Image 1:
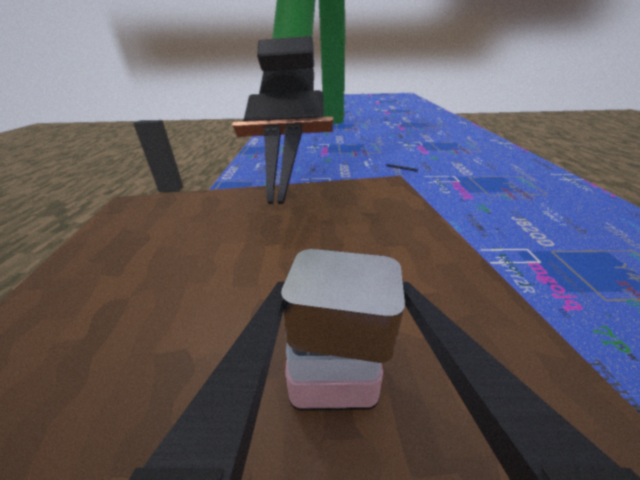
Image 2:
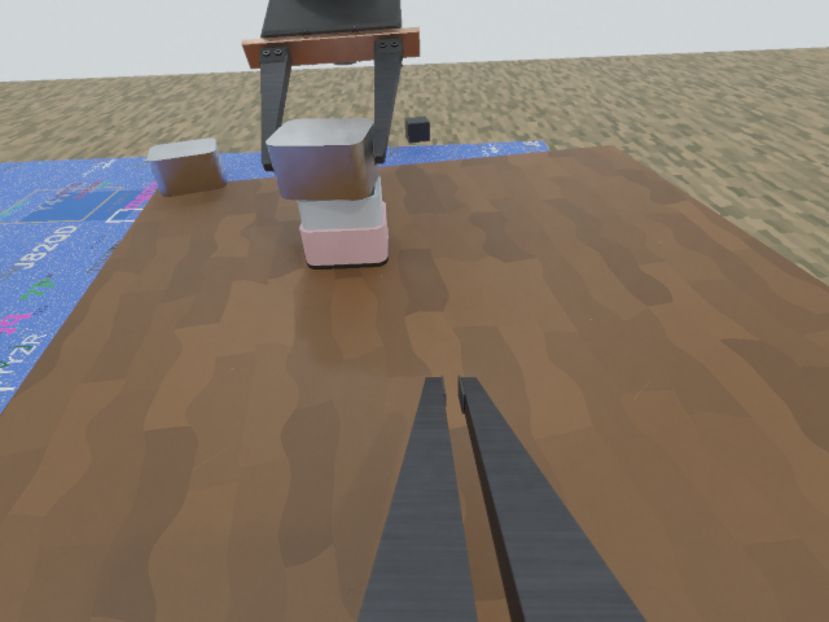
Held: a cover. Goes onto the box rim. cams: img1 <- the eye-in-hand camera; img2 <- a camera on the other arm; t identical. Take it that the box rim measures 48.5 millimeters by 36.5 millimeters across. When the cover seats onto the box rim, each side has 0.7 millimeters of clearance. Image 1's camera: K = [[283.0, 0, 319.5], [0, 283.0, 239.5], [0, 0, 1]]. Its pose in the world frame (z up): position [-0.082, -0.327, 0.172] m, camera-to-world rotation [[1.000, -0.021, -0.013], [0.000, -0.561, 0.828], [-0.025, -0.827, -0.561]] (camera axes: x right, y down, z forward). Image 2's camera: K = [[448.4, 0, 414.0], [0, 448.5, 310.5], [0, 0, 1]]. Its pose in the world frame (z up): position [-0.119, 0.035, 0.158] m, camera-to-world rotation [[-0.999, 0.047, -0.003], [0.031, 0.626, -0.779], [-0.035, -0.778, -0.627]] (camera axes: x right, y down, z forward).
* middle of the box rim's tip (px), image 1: x=333, y=328
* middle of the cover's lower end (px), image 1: x=341, y=322
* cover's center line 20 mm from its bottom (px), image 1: x=343, y=295
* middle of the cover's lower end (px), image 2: x=331, y=184
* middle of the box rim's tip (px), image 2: x=340, y=187
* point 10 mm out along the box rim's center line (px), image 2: x=337, y=171
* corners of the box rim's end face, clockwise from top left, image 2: x=305, y=177, x=380, y=173, x=378, y=198, x=295, y=202
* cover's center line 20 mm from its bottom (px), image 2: x=325, y=151
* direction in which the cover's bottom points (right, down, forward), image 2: [0.06, 0.75, 0.65]
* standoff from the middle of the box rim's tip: 0.0029 m
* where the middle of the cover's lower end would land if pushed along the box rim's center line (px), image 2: x=332, y=188
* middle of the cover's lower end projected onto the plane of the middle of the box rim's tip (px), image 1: x=341, y=326
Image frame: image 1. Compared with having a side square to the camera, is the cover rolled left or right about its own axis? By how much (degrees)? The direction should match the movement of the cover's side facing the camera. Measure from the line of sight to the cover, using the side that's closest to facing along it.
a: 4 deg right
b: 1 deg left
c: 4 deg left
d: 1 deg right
c
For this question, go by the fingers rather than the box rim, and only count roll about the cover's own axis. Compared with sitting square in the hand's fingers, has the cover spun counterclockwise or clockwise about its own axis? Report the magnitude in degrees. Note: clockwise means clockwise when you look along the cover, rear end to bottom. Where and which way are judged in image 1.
10 deg clockwise
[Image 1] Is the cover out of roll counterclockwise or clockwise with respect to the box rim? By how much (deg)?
10 deg clockwise
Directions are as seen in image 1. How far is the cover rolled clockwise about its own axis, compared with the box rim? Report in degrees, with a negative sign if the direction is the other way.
10
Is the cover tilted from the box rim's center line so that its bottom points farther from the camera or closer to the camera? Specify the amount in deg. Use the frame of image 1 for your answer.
2 deg closer
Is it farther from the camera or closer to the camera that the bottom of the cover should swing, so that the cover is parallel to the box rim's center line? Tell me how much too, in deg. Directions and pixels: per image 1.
2 deg farther
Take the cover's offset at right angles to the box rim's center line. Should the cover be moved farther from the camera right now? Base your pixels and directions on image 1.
No
